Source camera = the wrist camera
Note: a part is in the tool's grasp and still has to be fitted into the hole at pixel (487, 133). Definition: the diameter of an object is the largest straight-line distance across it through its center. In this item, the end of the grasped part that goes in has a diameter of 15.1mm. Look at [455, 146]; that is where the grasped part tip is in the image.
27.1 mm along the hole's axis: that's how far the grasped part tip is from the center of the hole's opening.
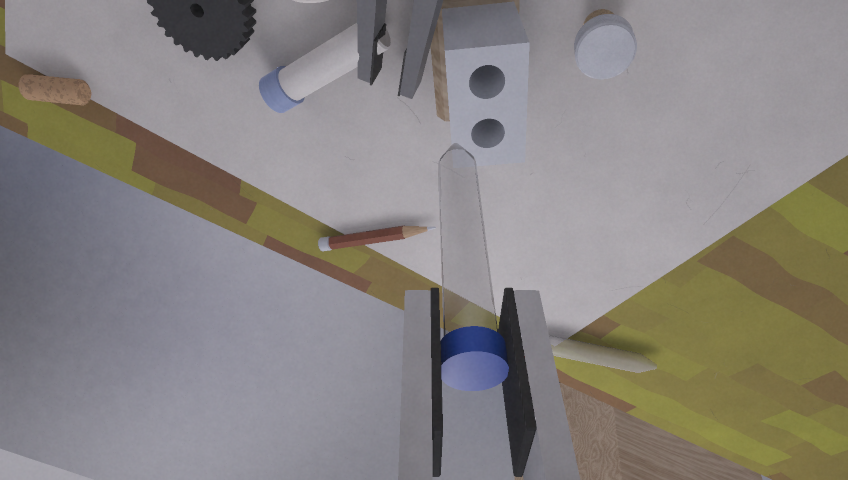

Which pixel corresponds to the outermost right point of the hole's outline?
[504, 131]
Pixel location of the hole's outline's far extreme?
[489, 147]
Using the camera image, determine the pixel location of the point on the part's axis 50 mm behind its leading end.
[462, 226]
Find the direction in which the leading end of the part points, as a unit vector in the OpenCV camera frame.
[0.00, -0.67, 0.74]
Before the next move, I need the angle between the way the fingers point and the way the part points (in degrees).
0°
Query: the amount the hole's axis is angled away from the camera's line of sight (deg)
31°
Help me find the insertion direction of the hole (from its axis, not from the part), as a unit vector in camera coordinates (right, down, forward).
[0.00, -0.67, 0.74]
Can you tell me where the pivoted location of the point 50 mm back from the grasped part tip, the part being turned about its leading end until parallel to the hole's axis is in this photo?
[462, 226]
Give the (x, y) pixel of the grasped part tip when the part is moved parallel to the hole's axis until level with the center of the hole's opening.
[452, 114]
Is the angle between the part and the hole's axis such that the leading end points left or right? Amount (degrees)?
0°
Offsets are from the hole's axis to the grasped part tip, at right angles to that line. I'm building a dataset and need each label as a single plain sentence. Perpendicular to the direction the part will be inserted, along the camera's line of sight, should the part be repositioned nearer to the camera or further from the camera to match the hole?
It should be repositioned further from the camera.
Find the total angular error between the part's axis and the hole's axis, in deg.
0°
